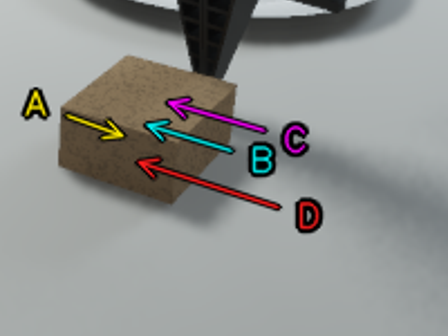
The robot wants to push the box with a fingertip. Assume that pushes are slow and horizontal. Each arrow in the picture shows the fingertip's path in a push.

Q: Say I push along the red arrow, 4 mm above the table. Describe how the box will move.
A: It slides, and turns clockwise by about 25° (seen from above).
